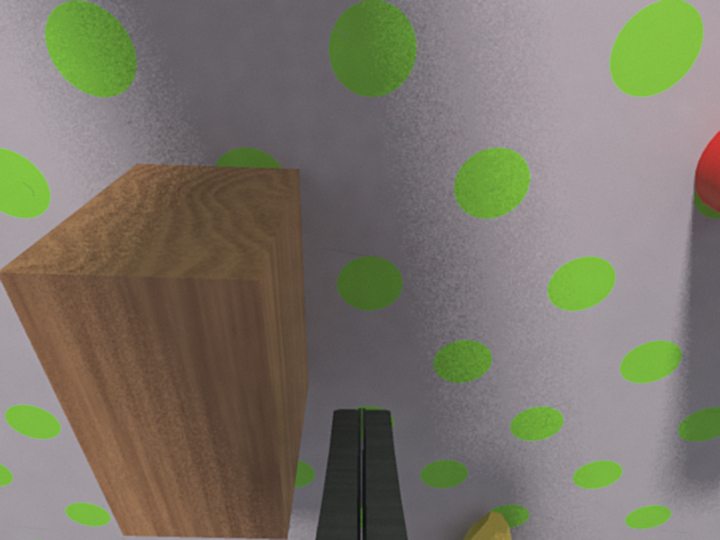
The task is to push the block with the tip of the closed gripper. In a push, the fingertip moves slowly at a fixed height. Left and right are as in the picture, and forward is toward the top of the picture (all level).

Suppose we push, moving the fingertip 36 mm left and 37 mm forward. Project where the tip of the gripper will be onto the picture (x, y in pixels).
(193, 299)

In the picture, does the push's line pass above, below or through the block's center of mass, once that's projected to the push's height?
Above it

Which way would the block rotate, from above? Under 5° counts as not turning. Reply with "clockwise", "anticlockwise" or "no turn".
anticlockwise
